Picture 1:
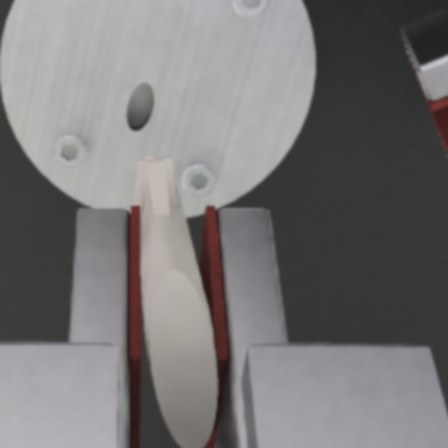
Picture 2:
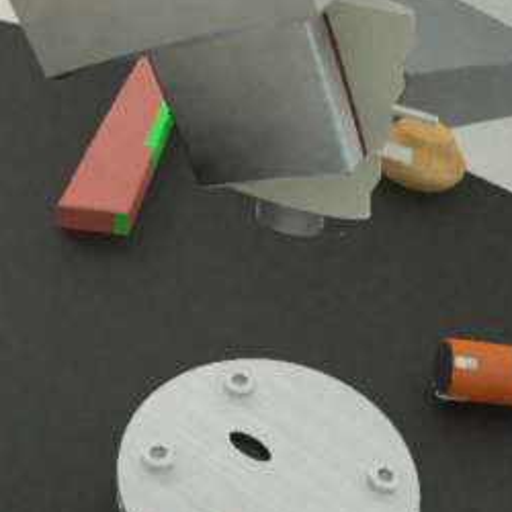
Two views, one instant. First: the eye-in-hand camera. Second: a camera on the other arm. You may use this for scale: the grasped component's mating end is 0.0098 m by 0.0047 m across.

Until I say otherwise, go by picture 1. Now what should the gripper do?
Swing the grasped component's tail end 2 deg left, pivoting on its tip. Roll it 21 deg clockwise, as seen from its tail end. Move the grasped component 2.0 mm left and 0.7 mm toward the camera. Then slide it straight in.

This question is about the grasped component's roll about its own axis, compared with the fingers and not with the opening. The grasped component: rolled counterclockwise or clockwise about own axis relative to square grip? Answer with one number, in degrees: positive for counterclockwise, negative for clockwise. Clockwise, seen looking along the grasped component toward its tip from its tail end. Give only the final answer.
7
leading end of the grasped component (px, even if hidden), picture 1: [158, 220]
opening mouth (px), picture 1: [140, 107]
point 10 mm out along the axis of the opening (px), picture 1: [140, 122]
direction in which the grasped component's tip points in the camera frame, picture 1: [-0.02, -0.37, 0.93]
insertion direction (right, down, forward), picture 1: [0.02, -0.38, 0.92]
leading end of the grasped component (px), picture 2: [287, 223]
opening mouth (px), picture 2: [250, 446]
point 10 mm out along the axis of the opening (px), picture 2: [257, 413]
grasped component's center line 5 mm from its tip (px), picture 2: [293, 196]
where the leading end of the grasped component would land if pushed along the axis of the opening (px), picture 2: [243, 452]
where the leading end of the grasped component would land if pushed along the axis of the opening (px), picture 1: [151, 110]
